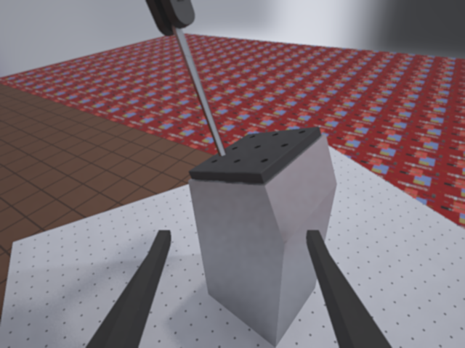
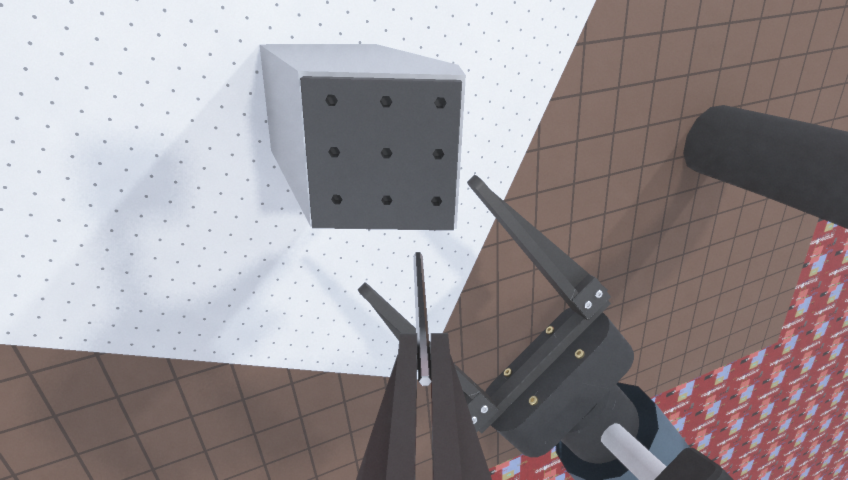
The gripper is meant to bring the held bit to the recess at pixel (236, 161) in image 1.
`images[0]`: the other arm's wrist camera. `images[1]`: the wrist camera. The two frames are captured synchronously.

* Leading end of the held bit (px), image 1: (222, 155)
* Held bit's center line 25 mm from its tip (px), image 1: (203, 102)
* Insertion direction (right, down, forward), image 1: [0.32, 0.88, 0.35]
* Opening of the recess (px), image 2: (386, 200)
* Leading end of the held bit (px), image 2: (417, 255)
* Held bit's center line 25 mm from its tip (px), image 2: (419, 289)
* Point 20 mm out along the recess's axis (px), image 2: (383, 220)
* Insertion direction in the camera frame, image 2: [-0.02, -0.43, 0.90]
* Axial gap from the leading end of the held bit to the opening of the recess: 11.6 mm
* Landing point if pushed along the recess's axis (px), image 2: (417, 242)
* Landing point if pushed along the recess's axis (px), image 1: (231, 177)

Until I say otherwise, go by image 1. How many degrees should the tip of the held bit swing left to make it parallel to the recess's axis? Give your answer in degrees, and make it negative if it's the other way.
-1

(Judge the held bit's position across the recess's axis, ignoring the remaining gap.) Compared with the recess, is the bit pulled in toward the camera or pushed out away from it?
Pulled in

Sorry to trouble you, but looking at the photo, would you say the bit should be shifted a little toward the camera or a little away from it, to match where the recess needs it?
away

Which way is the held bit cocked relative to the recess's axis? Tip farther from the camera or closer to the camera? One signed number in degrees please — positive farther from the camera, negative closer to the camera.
+1

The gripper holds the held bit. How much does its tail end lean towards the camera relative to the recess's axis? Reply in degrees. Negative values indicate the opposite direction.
+1

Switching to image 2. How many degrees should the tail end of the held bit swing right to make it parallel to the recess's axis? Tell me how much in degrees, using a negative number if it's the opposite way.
-1

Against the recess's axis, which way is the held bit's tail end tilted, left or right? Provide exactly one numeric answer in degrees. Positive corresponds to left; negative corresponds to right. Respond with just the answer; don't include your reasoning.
-1
